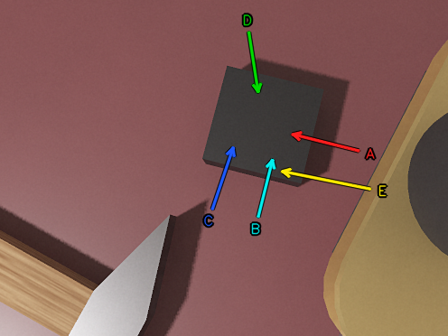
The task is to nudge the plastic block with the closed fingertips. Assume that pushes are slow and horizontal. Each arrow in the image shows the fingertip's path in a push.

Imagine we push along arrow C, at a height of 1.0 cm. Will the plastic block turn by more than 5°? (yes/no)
yes
